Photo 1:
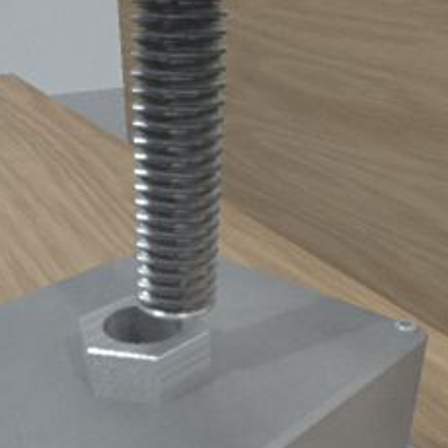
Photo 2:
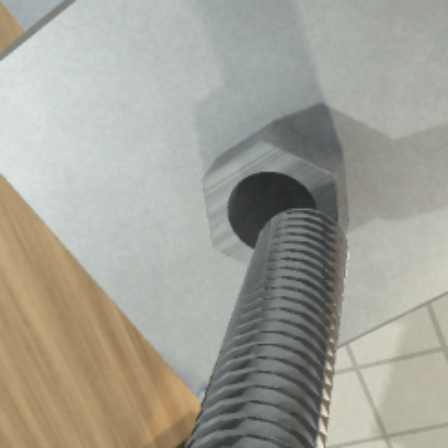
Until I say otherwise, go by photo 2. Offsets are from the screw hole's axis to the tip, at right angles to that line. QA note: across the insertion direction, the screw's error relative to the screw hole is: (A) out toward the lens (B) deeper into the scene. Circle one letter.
B
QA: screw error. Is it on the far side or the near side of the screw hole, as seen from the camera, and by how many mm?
Far side, 1 mm
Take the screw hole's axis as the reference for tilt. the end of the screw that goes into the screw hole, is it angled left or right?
left
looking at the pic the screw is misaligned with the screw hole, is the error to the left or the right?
to the right
